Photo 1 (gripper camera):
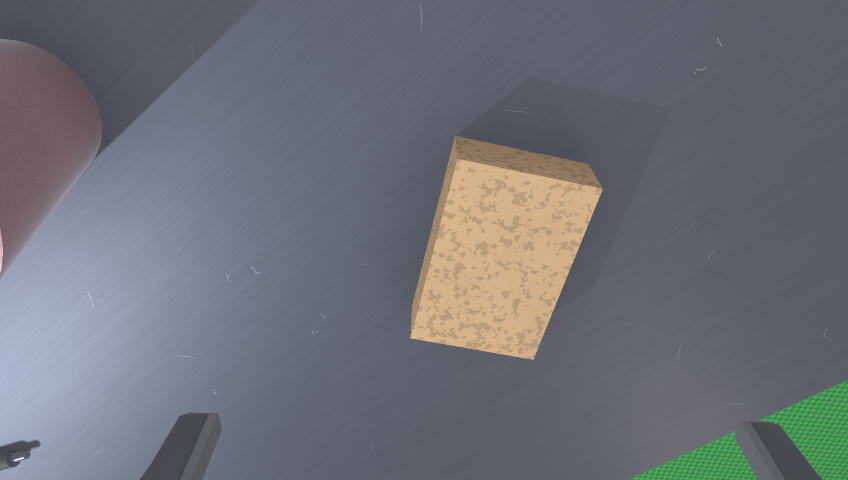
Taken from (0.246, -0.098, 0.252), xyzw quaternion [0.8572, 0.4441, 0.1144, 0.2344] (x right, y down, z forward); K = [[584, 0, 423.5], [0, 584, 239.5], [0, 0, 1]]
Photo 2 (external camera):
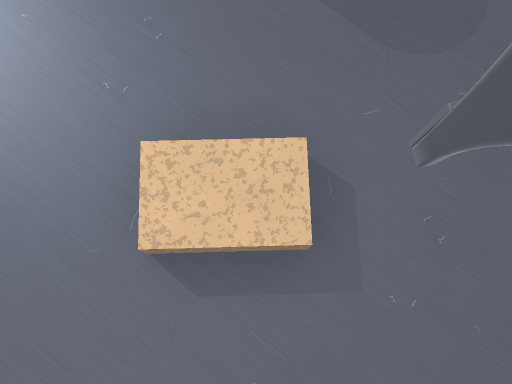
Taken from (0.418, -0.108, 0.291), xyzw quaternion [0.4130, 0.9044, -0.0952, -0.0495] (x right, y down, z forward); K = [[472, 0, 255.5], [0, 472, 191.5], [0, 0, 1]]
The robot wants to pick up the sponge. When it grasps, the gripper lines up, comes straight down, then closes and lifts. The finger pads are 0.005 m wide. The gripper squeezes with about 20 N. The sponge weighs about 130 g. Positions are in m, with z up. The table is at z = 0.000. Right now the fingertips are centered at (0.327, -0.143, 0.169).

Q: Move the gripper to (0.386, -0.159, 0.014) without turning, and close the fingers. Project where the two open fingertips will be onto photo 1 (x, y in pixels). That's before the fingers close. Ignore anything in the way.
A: (386, 257) and (603, 260)

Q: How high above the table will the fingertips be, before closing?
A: 0.014 m

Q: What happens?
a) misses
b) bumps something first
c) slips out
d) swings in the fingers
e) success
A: e
